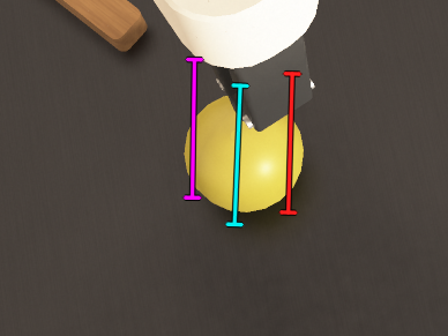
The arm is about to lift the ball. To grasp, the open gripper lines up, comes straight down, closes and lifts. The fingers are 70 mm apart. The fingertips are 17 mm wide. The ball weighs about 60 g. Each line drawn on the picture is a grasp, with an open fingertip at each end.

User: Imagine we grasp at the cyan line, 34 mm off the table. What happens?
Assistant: It's held firmly, and lifts cleanly.
